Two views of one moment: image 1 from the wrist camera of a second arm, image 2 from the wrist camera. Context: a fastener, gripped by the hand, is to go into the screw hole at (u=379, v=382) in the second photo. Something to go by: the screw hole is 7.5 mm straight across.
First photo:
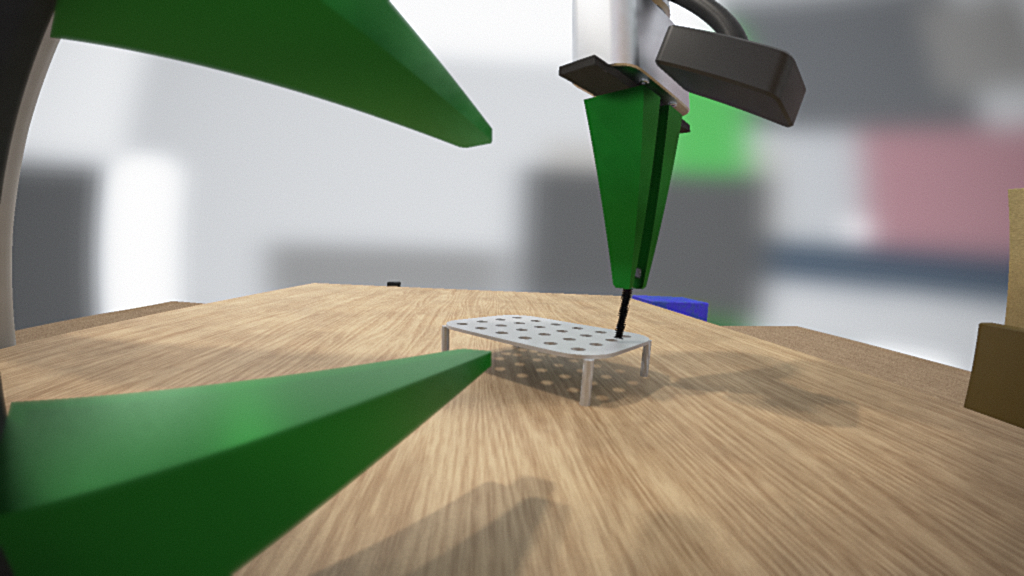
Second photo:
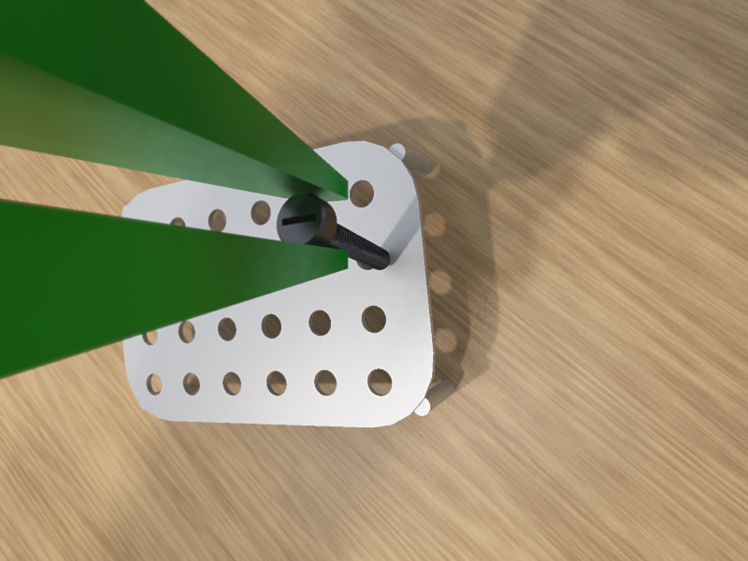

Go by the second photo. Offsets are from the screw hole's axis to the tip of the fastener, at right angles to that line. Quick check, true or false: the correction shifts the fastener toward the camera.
False

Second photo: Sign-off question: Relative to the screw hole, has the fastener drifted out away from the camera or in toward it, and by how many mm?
In toward the camera, 9.3 mm

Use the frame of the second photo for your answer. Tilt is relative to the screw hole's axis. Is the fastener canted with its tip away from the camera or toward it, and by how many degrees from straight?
Tip away from the camera, 3°

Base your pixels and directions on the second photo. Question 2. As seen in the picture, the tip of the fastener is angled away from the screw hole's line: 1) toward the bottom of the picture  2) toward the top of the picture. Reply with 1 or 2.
1

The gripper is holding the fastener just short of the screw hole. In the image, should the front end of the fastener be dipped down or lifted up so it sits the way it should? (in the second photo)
up

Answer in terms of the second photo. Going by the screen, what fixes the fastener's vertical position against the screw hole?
Bring it lower

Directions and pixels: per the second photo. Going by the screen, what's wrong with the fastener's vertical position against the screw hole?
It's high
